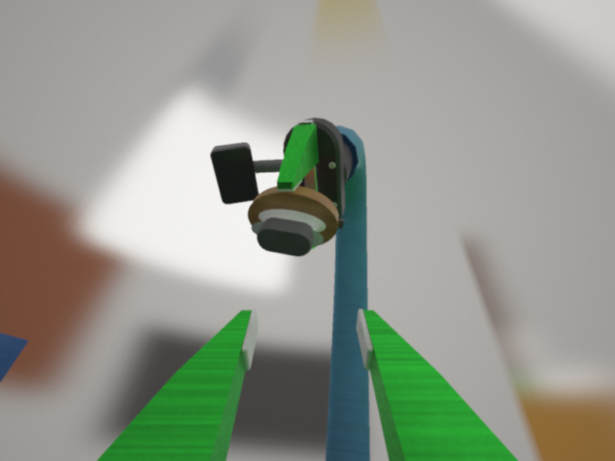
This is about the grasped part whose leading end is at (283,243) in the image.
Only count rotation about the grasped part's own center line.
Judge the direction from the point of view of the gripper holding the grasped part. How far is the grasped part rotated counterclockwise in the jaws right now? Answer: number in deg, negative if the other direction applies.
12
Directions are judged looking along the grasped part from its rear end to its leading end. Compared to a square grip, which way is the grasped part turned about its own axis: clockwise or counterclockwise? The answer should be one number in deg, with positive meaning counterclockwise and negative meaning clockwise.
12
